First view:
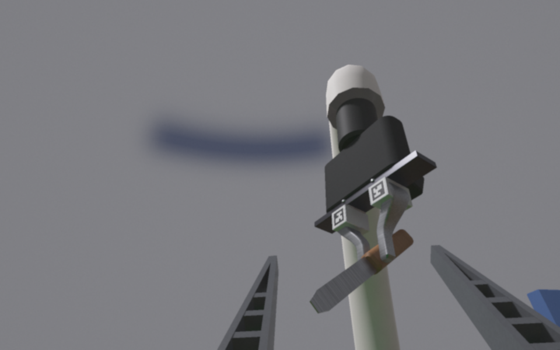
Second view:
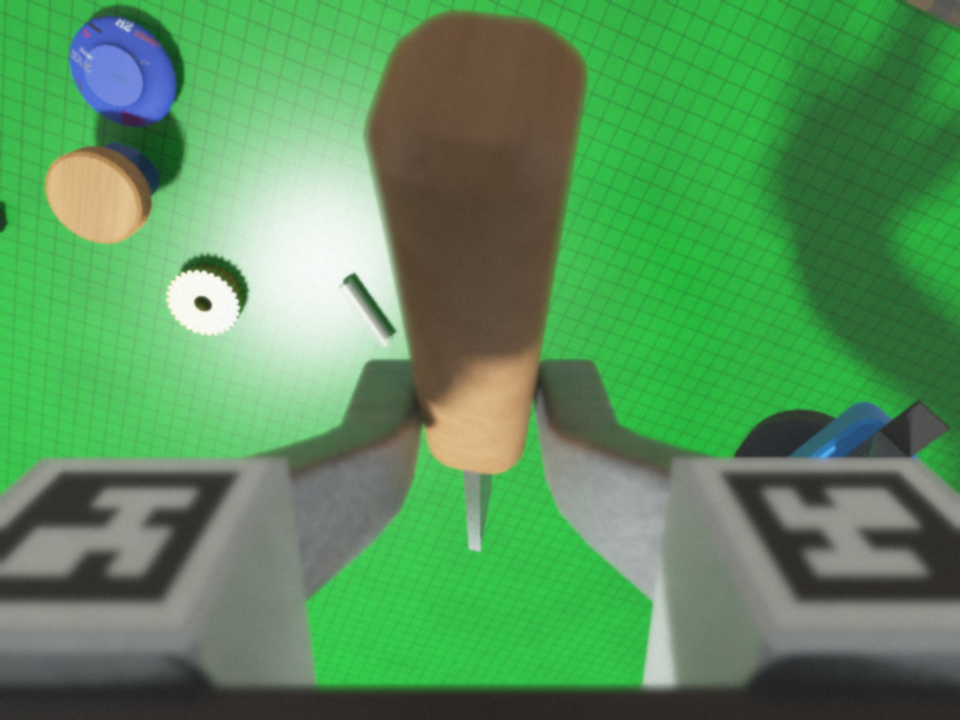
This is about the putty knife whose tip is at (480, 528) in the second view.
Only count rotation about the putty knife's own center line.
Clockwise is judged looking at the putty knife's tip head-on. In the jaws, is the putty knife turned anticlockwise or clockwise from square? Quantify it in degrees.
anticlockwise, 11 degrees
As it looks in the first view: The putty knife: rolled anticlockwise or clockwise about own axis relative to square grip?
anticlockwise
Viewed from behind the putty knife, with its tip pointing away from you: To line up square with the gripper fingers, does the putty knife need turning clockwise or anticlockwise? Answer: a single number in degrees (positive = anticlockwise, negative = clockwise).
11
